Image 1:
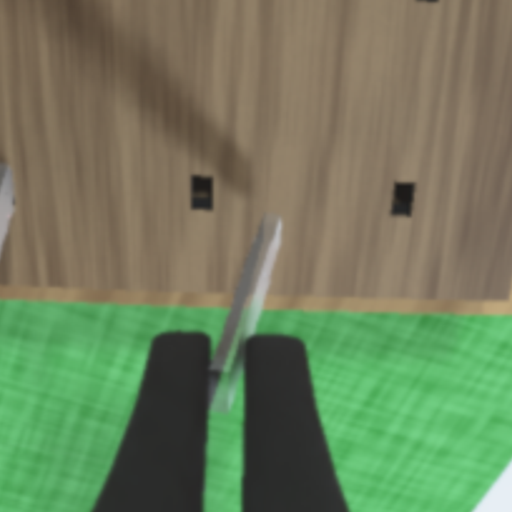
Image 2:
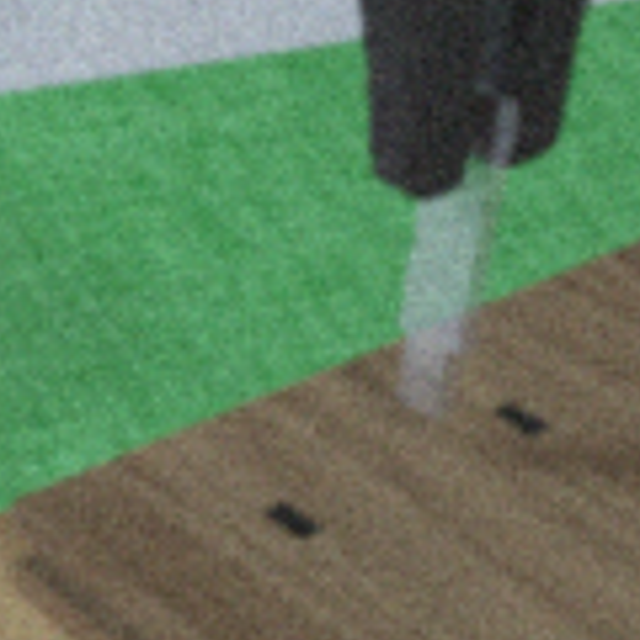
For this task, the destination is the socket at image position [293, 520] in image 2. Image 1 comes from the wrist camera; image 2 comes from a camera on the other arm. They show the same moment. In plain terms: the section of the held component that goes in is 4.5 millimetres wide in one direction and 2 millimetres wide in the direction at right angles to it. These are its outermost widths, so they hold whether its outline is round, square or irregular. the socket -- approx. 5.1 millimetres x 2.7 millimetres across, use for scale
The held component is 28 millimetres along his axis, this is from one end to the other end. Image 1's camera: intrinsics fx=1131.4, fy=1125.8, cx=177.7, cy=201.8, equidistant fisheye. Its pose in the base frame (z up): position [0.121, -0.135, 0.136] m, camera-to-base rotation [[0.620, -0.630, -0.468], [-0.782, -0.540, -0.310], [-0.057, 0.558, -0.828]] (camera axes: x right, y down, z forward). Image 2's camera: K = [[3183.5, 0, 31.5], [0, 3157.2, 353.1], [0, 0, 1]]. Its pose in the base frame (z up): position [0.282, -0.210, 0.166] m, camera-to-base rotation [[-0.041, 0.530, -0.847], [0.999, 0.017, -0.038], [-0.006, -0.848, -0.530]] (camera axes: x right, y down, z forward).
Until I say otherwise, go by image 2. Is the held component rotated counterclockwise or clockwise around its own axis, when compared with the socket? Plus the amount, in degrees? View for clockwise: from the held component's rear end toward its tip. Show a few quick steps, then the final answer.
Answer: Across its tip, its midline runs from (405, 397) to (443, 418)
Matched to the socket, that would run from (405, 397) to (443, 418)
So it's rolled about 0°
Final answer: 0°

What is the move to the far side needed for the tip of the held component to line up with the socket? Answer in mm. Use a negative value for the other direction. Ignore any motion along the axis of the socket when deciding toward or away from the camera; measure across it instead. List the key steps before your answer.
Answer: Image 2: tip at (424, 408), socket at (293, 520)
Image 1: tip at (272, 227), socket at (403, 199)
Let g be the gap along the axis, d the offset away from image 2's camera, and s the offset to the right in image 2
s ≈ 9.9 mm
In image 2 it looks 9.8 mm out along the axis: 0.82 g + 0.57 d - 0.01 s = 9.8
In image 1 it looks -16.1 mm across the axis (right is positive): -0.85 d - 0.53 s = -16.1
Solving: g = 3.2 mm, d = 12.8 mm
Final answer: -12.8

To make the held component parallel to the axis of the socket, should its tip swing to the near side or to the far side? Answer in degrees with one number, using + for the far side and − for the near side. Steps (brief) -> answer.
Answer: Tip at (424, 408)
20 mm back along its center line: (464, 178)
If it were straight, that would be at (439, 195)
The difference has a component of 23.5 px to the far side
At about 6.07 px/mm, that's 23.5 / 6.07 = 3.9 mm
Its rear end leans asin(3.9 / 20) = 11° that way, so its tip points to the near side
Final answer: 11

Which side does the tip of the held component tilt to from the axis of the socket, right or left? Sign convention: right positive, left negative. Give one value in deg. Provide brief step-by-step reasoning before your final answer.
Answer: Tip at (424, 408)
20 mm back along its center line: (464, 178)
If it were straight, that would be at (439, 195)
The difference has a component of 25.3 px right
At about 12.78 px/mm, that's 25.3 / 12.78 = 2.0 mm
Its rear end leans asin(2.0 / 20) = 6° that way, so its tip points left
Final answer: -6
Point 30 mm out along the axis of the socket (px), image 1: (433, 363)
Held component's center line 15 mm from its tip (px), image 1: (245, 310)
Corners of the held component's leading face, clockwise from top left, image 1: (264, 211), (281, 214), (280, 243), (263, 240)
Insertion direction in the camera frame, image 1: [0.06, -0.56, 0.83]
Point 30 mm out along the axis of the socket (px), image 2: (308, 191)
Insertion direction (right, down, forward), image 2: [0.01, 0.85, 0.53]
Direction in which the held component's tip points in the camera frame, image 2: [-0.12, 0.92, 0.36]
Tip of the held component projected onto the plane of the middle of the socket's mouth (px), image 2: (421, 440)
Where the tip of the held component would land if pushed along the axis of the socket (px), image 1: (272, 212)

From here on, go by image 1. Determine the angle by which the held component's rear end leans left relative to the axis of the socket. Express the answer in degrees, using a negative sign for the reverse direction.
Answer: 12

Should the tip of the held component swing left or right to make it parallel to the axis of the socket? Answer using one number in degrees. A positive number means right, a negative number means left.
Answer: -12

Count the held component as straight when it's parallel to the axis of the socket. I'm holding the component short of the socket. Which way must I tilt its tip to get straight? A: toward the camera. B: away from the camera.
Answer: B

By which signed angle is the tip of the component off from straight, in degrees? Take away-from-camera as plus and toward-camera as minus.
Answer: -2°
